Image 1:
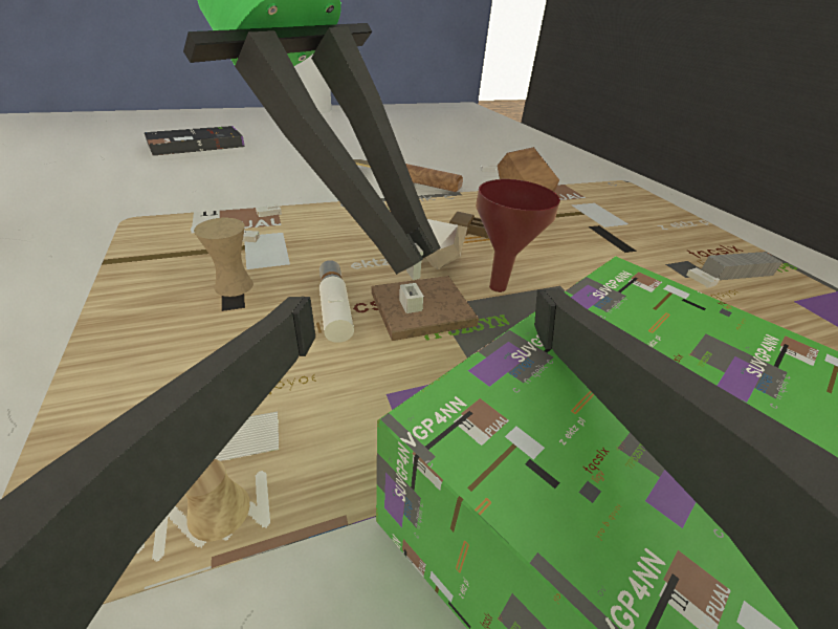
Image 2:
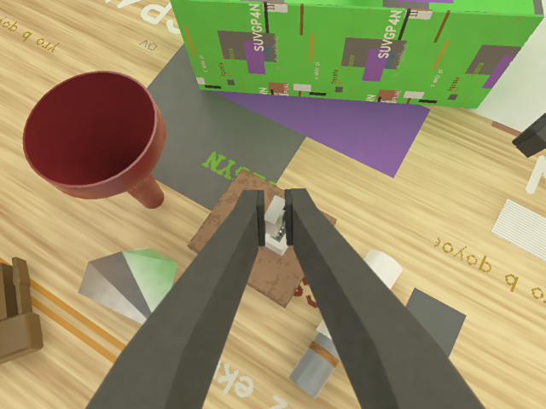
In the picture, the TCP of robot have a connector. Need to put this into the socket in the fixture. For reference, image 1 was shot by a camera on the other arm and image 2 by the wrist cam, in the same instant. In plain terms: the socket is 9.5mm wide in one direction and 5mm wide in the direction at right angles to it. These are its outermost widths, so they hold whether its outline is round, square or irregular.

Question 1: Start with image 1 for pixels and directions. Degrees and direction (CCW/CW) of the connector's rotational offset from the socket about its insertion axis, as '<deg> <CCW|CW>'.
6 CCW

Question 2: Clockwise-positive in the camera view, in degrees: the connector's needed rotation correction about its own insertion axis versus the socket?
6°

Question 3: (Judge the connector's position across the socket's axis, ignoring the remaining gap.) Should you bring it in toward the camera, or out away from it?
In toward the camera

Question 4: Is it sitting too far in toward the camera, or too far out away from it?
Too far out away from it

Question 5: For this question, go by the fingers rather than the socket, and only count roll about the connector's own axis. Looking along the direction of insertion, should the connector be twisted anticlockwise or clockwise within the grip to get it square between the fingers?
anticlockwise

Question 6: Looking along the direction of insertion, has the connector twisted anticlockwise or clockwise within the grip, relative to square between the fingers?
clockwise
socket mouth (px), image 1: [411, 290]
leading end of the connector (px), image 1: [413, 275]
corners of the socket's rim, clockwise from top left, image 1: [405, 286], [413, 285], [418, 294], [410, 296]
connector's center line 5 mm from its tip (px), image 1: [413, 267]
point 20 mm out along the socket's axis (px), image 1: [413, 260]
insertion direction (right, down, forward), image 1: [-0.07, 0.79, 0.61]
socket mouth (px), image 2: [280, 230]
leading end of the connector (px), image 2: [275, 225]
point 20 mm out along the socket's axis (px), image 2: [278, 214]
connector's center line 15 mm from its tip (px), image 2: [275, 212]
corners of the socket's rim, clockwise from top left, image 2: [281, 218], [291, 224], [279, 242], [269, 236]
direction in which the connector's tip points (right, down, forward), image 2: [0.02, 0.37, 0.93]
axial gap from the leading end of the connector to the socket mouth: 9.4 mm
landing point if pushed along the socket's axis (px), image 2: [276, 232]
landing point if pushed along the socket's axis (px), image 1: [412, 288]
